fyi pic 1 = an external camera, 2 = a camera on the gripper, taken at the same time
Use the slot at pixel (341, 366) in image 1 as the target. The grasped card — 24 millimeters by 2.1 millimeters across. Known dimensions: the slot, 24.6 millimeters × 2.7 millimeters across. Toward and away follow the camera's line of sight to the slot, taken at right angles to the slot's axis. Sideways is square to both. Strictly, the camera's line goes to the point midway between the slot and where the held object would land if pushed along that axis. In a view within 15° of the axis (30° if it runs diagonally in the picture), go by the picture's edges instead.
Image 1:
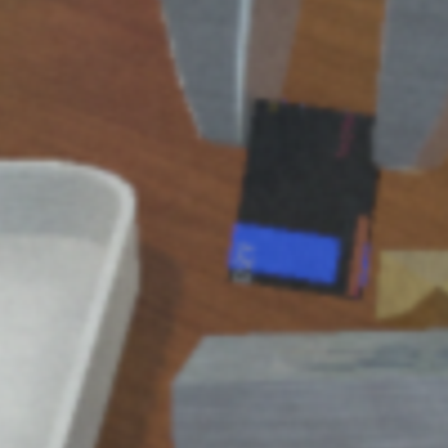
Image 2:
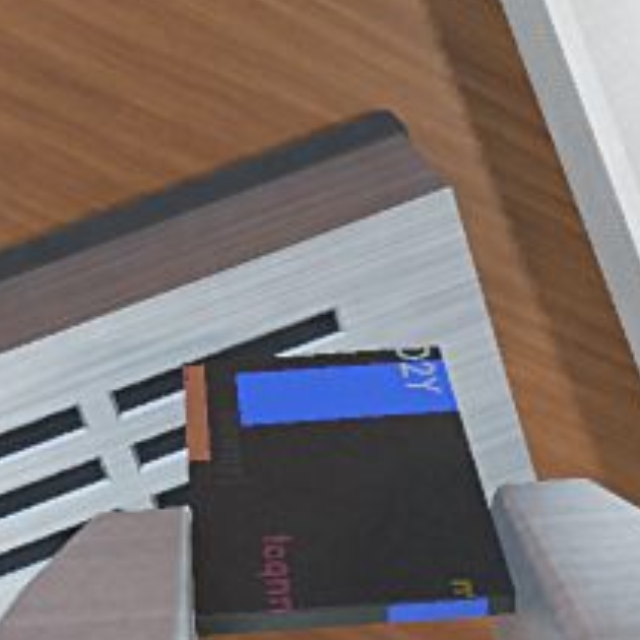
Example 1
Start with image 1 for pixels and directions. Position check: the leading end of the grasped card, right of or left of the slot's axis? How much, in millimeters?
left, 7.8 mm

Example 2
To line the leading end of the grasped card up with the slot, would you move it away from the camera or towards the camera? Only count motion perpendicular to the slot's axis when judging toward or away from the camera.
away

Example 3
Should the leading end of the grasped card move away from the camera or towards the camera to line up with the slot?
away

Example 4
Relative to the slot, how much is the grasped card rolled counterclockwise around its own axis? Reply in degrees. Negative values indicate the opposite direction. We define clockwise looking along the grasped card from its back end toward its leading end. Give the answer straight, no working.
-14

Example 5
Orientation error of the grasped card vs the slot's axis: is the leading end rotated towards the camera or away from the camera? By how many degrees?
towards, 6 deg

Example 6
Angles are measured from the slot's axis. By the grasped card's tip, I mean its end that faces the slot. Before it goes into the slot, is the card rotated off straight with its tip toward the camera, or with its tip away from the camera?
It's rotated with its tip toward the camera.

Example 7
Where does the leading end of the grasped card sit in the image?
(294, 290)

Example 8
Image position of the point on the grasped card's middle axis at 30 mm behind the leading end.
(320, 118)

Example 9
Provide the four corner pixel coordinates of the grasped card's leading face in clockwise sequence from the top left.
(226, 280), (231, 280), (361, 300), (357, 300)

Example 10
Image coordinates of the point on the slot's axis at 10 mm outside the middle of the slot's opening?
(340, 310)

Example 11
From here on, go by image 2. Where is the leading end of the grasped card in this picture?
(311, 362)

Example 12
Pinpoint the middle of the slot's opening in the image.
(228, 363)

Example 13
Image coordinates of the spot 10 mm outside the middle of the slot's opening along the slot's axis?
(245, 409)

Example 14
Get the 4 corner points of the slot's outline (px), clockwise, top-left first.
(112, 394), (335, 310), (342, 332), (121, 416)

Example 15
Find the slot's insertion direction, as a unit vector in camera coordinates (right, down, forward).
[-0.16, -0.31, 0.94]

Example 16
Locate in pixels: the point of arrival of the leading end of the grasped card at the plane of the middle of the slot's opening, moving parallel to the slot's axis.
(280, 298)

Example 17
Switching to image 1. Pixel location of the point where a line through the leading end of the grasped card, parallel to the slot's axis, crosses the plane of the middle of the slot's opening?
(295, 373)
